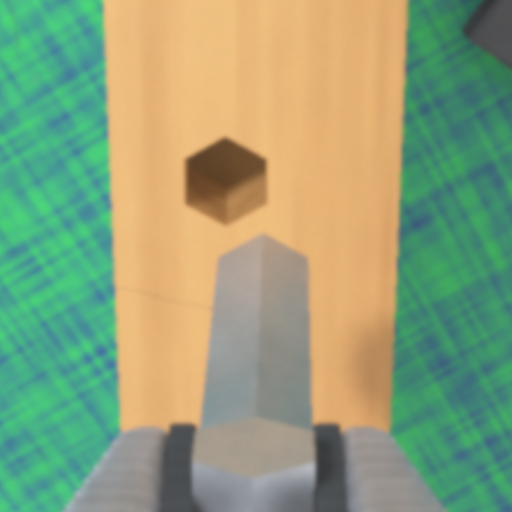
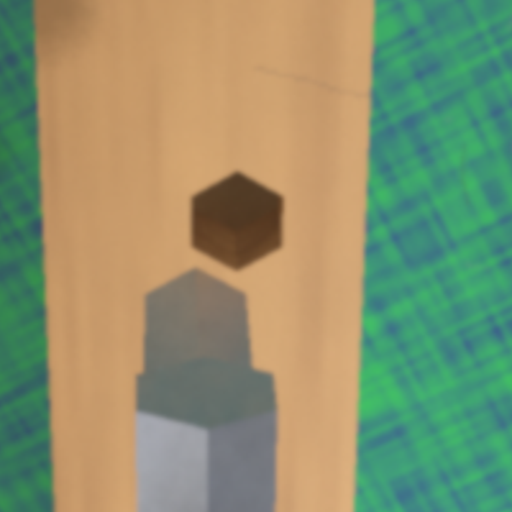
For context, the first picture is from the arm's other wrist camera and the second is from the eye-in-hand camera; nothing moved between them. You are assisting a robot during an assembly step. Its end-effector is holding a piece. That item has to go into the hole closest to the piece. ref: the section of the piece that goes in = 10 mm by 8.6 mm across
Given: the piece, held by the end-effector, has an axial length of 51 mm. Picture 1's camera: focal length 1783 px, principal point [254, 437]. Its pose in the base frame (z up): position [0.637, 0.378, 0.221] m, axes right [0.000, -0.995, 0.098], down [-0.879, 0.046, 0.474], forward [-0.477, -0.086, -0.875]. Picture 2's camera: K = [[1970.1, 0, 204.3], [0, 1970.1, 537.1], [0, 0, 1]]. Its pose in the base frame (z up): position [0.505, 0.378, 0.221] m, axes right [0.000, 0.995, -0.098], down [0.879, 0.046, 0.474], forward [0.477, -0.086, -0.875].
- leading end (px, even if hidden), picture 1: [263, 279]
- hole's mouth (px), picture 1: [225, 181]
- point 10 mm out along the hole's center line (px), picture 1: [224, 215]
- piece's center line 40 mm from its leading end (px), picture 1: [255, 468]
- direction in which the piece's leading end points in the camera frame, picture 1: [0.02, -0.44, 0.90]
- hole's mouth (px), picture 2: [237, 222]
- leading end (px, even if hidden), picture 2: [195, 317]
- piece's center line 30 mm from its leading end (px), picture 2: [201, 490]
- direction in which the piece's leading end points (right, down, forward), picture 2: [-0.02, -0.51, 0.86]
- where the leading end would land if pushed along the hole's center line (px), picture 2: [196, 218]
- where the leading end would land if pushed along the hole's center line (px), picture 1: [262, 185]
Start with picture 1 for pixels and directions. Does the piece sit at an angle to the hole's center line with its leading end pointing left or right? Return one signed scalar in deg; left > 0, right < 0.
-1.1
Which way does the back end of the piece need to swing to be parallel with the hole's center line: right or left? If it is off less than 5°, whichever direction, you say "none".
none
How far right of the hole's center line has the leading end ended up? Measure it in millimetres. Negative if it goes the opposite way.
4
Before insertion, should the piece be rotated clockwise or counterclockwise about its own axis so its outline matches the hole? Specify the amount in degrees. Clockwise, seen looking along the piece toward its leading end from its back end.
0.0°
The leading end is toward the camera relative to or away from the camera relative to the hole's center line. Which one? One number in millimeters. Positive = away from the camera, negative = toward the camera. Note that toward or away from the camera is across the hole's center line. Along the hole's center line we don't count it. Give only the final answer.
0
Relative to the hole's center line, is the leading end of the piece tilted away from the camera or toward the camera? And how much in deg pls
away, 2.5°
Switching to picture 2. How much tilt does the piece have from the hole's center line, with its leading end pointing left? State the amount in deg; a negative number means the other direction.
1.0
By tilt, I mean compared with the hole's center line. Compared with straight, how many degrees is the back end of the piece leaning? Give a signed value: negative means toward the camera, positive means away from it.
+2.5°
